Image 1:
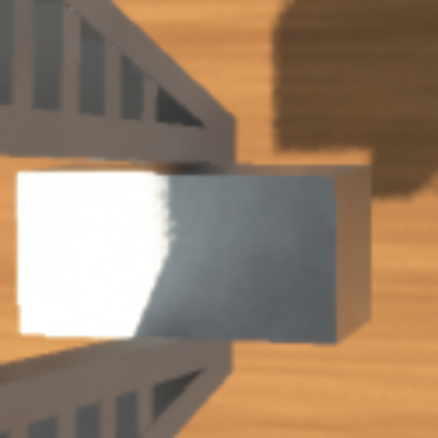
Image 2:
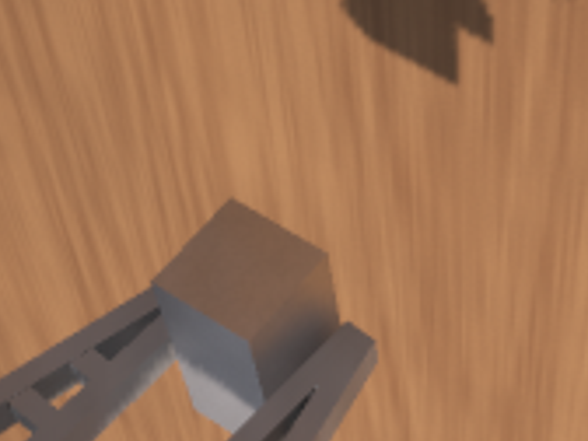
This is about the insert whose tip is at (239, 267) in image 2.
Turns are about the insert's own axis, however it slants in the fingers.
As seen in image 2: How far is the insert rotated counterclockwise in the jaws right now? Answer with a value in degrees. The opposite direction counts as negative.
5

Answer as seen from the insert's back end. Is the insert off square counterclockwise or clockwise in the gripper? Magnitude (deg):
Clockwise, 5°
